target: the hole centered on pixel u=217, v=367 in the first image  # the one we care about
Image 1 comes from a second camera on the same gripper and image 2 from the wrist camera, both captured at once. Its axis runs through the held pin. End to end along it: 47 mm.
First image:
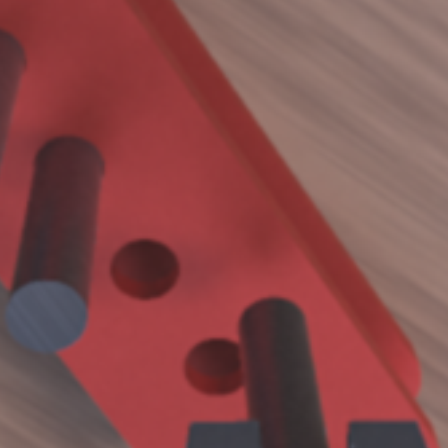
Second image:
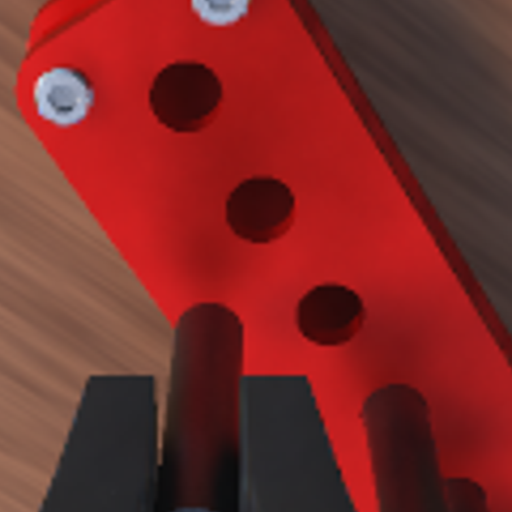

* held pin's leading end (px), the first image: (272, 326)
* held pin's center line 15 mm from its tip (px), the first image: (285, 415)
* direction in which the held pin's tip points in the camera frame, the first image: [-0.05, -0.35, 0.94]
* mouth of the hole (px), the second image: (260, 210)
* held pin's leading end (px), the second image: (209, 334)
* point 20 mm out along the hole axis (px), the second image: (266, 284)
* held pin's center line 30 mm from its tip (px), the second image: (199, 458)
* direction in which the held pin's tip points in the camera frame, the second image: [0.05, -0.50, 0.87]
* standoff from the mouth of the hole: 8.9 mm
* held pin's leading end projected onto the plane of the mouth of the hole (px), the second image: (208, 300)
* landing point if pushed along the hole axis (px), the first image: (268, 283)

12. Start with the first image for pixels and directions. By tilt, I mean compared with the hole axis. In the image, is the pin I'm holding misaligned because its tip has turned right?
No

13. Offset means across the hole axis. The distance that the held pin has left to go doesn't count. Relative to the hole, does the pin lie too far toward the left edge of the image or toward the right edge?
It lies too far toward the right edge.

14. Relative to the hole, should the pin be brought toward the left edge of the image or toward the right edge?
It should be brought toward the left edge.

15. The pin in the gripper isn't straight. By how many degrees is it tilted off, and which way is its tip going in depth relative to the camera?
3°, tip toward the camera

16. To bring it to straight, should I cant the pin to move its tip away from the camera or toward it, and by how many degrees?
Tip away from the camera, 3°

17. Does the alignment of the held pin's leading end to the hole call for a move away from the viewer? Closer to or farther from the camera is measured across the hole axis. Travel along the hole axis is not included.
yes

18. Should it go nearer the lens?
No
